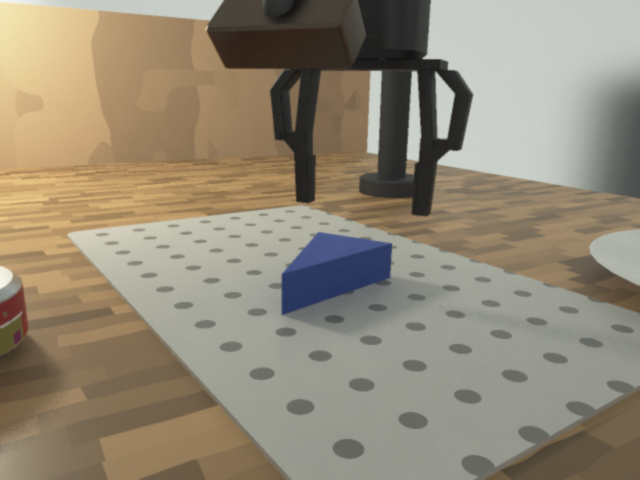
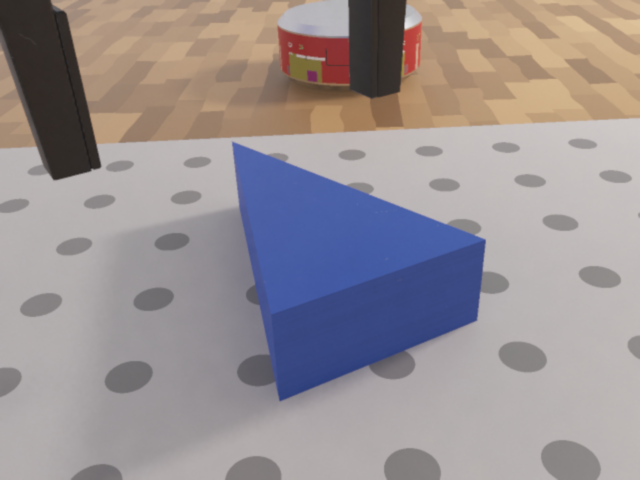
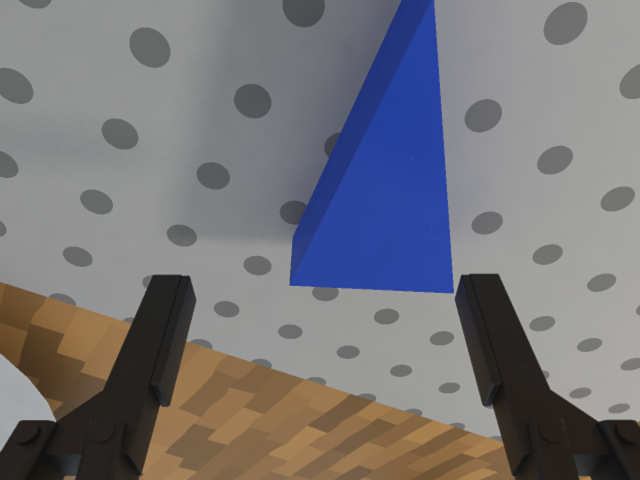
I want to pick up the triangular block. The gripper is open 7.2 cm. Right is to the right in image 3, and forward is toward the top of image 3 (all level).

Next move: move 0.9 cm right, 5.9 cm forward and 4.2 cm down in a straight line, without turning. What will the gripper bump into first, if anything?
Nothing
